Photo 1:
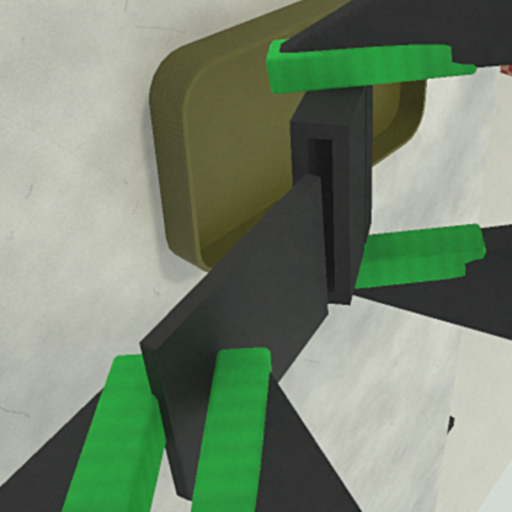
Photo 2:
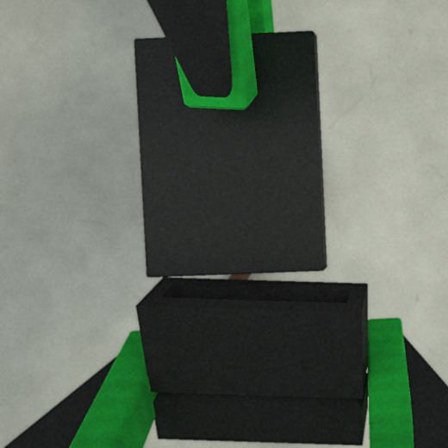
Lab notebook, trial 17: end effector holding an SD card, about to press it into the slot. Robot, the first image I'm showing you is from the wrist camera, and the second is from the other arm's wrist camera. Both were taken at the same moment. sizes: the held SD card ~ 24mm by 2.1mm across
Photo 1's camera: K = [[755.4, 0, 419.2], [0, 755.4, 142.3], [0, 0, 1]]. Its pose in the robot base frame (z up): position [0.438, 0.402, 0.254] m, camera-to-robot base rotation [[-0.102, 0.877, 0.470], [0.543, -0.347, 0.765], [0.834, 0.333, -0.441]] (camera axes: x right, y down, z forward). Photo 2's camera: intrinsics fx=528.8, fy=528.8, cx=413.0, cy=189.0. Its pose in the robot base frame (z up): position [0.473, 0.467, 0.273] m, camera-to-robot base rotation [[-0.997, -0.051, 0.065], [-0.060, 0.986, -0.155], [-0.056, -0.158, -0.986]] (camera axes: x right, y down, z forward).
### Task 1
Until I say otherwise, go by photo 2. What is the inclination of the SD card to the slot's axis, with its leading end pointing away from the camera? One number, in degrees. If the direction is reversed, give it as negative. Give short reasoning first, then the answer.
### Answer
If it were straight, the SD card would be seen about 63° from end-on
It's seen about 81° from end-on
Its back end leans 81 - 63 = 18° further from the camera, so its leading end points nearer to the camera
Answer: -18
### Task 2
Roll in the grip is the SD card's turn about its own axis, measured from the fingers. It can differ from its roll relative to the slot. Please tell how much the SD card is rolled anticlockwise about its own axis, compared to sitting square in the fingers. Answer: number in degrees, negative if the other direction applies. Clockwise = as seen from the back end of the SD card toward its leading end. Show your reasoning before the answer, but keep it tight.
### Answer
Across its leading end, its midline runs from [150, 276] to [325, 269]
Square in the fingers, that would run from [151, 275] to [325, 270]
So it's rolled about 2° anticlockwise
Answer: 2
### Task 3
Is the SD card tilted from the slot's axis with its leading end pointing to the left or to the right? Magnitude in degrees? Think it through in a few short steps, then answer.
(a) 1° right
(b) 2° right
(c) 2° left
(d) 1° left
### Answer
Leading end at [237, 273]
20 mm back along its center line: [230, 125]
If it were straight, that would be at [224, 128]
The difference has a component of 5.6 px to the right
At about 8.18 px/mm, that's 5.6 / 8.18 = 0.7 mm
Its back end leans asin(0.7 / 20) = 2° that way, so its leading end points to the left
Answer: c
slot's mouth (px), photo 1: [321, 219]
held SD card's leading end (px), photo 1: [318, 247]
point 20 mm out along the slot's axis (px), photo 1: [286, 314]
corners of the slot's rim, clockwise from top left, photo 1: [307, 137], [332, 139], [335, 292], [312, 290]
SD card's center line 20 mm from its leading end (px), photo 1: [233, 348]
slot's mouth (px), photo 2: [257, 293]
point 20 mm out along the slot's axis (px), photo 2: [246, 153]
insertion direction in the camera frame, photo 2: [-0.03, 0.95, 0.33]
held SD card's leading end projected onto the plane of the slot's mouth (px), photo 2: [239, 294]
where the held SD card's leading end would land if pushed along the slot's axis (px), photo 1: [323, 233]
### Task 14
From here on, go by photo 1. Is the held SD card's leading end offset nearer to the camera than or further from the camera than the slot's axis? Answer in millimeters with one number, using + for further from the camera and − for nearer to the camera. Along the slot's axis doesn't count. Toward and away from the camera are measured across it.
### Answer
2.2
